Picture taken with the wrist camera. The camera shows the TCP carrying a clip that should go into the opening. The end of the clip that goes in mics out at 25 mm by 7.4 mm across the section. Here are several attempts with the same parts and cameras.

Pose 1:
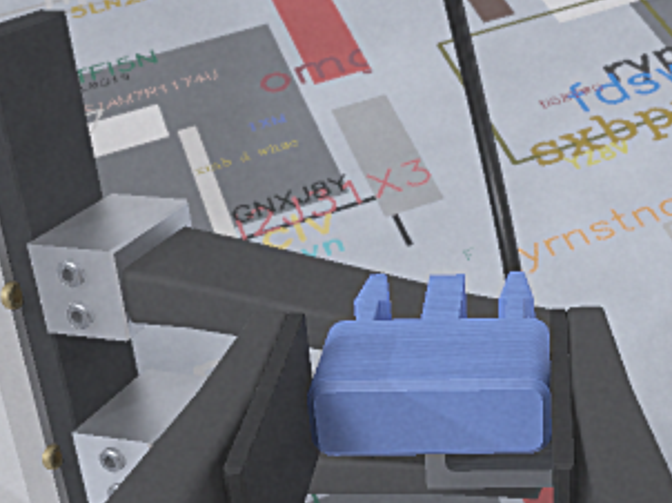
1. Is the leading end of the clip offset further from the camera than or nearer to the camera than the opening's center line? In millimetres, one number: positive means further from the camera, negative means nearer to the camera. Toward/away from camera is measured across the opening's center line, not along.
-30.1

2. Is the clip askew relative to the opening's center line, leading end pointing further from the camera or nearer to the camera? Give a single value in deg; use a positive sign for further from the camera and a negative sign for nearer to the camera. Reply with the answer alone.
0
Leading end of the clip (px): x=448, y=296

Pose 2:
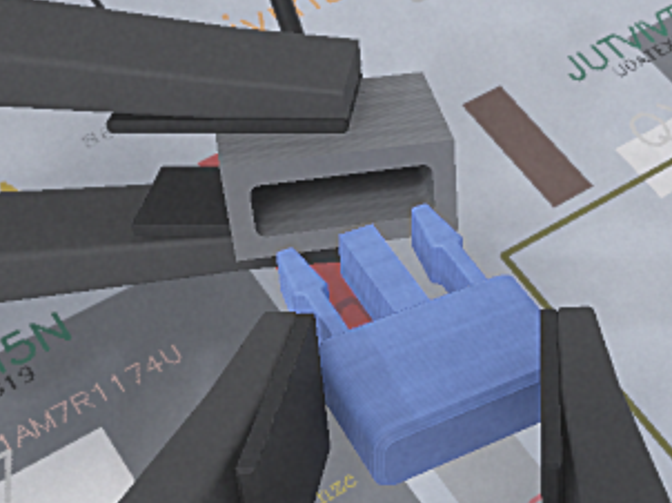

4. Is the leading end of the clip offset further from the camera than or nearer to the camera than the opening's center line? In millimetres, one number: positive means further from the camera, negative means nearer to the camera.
2.1

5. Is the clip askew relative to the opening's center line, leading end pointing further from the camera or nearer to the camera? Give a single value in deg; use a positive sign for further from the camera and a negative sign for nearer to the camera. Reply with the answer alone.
-14
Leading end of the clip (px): x=354, y=247

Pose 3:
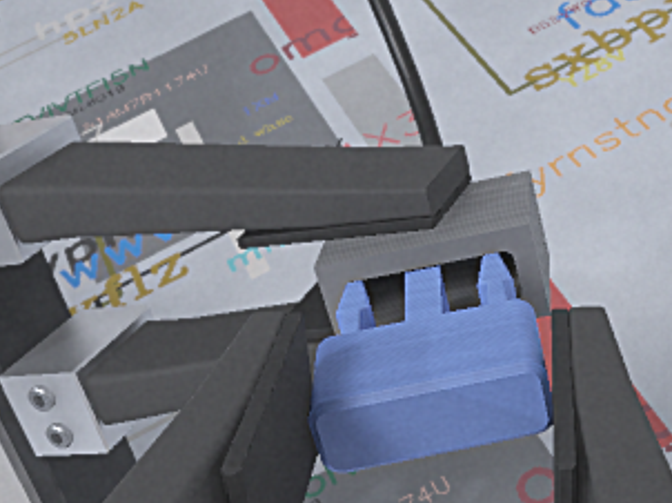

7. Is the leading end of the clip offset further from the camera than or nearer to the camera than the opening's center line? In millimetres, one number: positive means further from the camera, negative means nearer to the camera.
-1.7

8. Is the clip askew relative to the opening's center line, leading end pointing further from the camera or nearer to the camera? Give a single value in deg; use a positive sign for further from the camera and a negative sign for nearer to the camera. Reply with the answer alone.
0
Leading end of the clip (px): x=427, y=290

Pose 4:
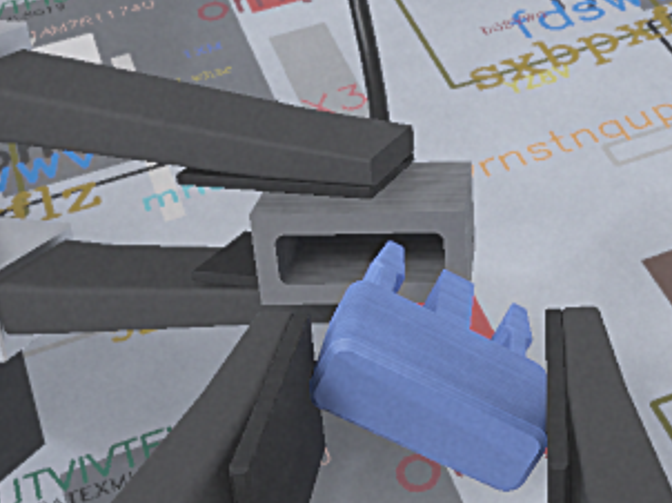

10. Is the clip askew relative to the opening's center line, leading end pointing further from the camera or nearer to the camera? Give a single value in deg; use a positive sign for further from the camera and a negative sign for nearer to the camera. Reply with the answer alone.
0
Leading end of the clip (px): x=447, y=295

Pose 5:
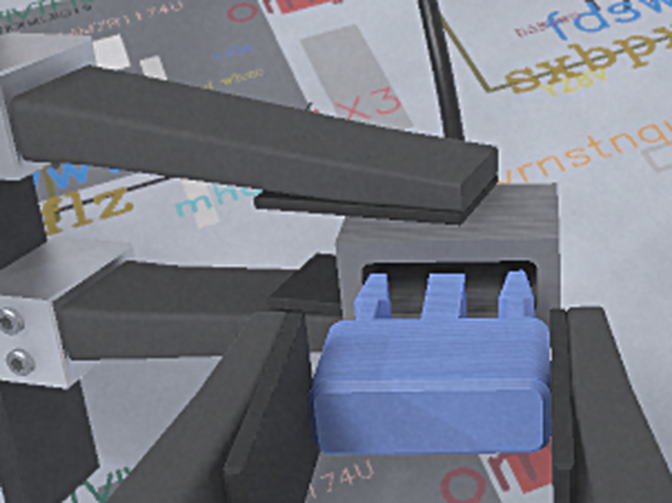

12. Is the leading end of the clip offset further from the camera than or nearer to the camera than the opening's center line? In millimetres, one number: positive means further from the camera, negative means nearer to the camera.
0.0

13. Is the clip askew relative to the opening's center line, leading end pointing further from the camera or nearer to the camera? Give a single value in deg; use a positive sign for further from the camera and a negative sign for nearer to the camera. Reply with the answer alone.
0
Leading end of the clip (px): x=448, y=295

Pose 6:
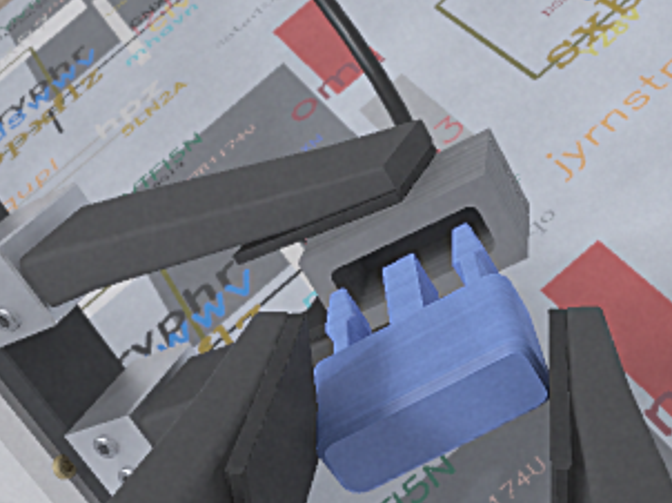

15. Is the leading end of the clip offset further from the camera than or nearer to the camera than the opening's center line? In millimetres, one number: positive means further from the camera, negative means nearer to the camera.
-2.8

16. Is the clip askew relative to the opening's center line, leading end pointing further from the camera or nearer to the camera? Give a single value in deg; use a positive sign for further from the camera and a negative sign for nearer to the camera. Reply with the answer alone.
-3
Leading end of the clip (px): x=410, y=278

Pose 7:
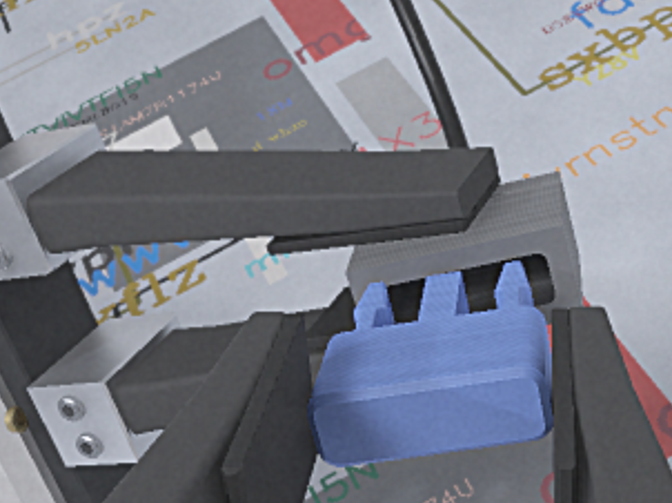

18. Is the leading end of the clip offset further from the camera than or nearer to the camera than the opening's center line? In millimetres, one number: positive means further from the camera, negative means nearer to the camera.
-0.6

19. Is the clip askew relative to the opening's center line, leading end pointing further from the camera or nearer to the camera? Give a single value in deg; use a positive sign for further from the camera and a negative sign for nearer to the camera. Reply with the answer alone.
0
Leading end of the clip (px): x=449, y=295

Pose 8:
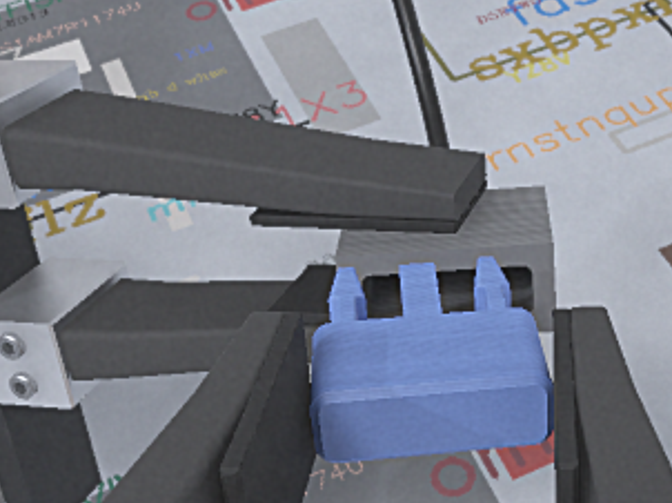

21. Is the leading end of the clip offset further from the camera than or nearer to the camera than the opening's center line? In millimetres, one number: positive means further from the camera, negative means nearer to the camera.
-4.5

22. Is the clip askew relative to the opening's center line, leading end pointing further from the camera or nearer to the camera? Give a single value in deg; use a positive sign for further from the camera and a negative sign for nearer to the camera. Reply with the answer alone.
-2
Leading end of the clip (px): x=418, y=285
